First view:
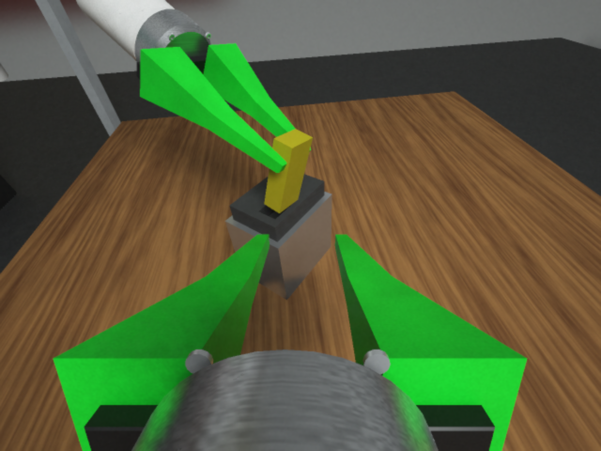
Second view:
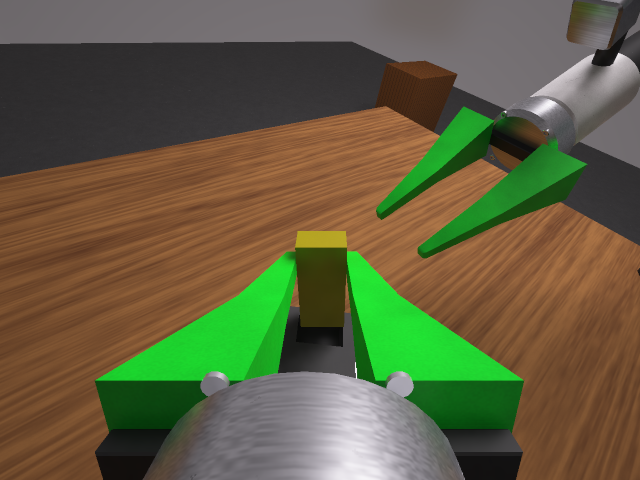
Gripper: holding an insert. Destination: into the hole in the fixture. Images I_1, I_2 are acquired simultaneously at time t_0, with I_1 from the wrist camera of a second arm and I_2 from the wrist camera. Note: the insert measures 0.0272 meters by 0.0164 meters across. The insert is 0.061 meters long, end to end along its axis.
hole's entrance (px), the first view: (277, 205)
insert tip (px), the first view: (281, 201)
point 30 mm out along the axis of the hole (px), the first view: (273, 178)
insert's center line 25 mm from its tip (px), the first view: (286, 178)
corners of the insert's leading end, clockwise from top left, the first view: (264, 203), (283, 191), (297, 199), (279, 213)
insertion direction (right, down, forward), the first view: [0.04, 0.73, 0.68]
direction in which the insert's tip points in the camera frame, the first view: [-0.21, 0.73, 0.65]
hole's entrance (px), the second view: (320, 330)
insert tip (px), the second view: (322, 317)
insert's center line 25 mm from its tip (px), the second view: (322, 288)
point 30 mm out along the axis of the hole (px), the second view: (327, 305)
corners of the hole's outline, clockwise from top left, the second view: (299, 314), (343, 320), (343, 346), (295, 341)
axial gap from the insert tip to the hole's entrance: 0.73 cm
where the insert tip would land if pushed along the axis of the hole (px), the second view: (321, 322)
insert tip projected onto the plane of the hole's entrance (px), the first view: (282, 208)
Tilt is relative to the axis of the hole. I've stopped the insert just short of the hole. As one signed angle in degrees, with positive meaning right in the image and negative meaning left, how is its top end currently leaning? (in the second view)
-11°
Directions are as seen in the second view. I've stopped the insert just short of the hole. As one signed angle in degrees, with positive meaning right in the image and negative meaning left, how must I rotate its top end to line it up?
11°
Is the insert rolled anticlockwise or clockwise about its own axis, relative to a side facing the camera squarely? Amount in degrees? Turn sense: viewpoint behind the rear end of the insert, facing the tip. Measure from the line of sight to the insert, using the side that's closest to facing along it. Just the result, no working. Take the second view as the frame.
2° clockwise
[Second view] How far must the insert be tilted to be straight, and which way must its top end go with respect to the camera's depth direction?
9 degrees, top end toward the camera
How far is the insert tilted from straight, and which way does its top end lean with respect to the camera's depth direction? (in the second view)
9 degrees, top end away from the camera
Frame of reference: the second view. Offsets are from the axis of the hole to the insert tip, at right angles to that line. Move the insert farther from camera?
No
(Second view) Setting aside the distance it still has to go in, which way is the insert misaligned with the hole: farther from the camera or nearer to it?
Farther
